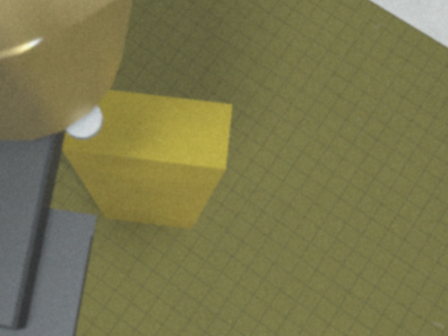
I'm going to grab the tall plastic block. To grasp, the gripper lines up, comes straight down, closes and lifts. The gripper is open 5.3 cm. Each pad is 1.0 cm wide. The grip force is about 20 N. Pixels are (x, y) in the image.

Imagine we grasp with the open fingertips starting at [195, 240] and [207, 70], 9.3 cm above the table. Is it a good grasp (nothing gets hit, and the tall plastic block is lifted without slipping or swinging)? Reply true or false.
true
